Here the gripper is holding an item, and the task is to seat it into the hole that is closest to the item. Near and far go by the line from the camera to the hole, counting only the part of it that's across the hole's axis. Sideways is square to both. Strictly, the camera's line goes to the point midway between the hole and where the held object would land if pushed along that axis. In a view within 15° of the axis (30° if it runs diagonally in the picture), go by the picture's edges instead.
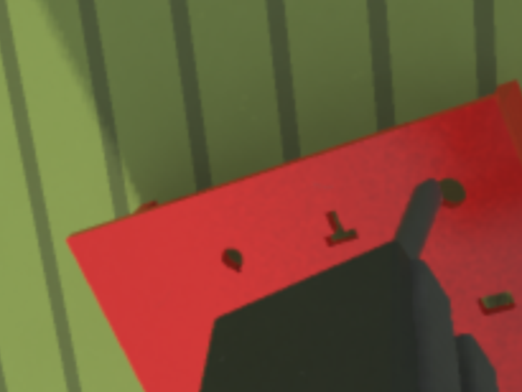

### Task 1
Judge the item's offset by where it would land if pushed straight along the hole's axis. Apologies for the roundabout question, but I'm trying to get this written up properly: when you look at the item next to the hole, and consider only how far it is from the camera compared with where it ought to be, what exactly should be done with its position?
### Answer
Move it farther from the camera
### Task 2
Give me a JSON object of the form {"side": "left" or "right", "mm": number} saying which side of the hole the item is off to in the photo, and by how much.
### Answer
{"side": "left", "mm": 2.7}
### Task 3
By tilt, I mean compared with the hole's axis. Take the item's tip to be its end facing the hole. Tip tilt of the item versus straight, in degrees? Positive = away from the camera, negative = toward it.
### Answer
-19°
